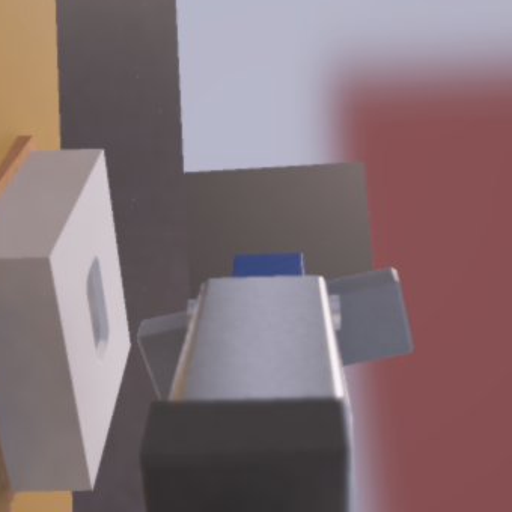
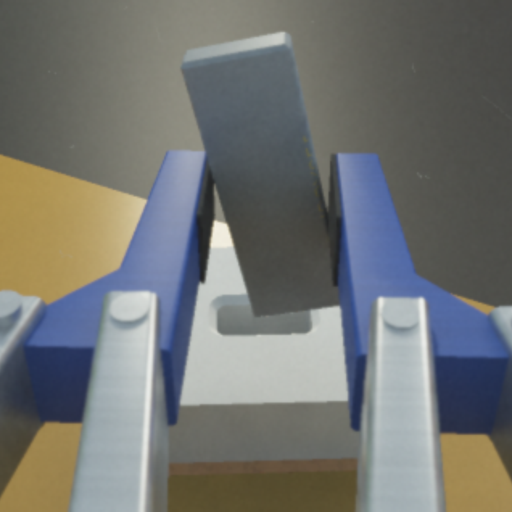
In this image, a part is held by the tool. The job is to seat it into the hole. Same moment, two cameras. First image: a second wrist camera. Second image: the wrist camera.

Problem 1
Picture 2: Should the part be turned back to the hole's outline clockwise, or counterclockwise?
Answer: counterclockwise

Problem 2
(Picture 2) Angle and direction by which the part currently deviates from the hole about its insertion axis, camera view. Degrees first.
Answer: 4° clockwise

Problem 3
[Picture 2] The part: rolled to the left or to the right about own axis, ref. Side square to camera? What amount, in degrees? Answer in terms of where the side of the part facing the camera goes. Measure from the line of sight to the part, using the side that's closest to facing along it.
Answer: Left, 9°

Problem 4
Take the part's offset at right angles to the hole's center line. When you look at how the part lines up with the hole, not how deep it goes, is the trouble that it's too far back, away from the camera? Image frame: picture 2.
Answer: No

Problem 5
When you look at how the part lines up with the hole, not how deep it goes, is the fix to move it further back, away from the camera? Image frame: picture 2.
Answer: Yes

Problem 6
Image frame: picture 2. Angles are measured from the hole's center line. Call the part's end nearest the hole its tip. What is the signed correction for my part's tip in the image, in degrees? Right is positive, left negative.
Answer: -12°

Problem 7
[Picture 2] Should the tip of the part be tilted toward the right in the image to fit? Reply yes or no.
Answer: no

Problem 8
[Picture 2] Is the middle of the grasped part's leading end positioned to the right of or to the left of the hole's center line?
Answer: Right

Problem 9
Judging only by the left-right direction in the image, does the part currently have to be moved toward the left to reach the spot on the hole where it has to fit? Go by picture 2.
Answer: Yes

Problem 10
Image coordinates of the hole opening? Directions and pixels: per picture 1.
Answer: [98, 310]

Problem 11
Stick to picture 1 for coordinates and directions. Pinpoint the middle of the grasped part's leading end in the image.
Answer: [149, 362]

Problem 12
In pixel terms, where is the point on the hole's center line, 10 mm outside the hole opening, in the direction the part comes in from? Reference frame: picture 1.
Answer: [146, 309]

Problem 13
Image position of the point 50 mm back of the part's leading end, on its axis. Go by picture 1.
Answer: [394, 311]

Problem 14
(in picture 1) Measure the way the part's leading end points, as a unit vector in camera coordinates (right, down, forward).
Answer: [-0.97, 0.22, 0.08]

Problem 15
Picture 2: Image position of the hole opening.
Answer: [264, 313]

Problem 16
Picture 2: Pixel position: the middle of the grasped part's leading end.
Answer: [299, 303]

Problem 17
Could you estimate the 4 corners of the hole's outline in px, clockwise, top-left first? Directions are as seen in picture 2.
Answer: [216, 299], [309, 297], [313, 328], [215, 330]

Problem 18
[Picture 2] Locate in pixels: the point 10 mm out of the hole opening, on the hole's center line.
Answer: [264, 275]

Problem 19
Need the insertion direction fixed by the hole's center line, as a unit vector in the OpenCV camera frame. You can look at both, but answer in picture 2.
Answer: [0.00, 0.87, 0.50]

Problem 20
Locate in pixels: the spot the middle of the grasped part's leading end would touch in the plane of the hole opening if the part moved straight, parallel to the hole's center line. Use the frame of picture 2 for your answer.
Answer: [297, 348]

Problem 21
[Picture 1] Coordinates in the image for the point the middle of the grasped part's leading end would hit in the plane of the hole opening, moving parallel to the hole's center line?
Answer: [92, 364]

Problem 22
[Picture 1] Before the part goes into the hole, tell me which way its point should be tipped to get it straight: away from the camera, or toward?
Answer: Toward

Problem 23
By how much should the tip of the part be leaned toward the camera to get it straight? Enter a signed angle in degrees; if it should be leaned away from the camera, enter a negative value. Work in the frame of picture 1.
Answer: 7°
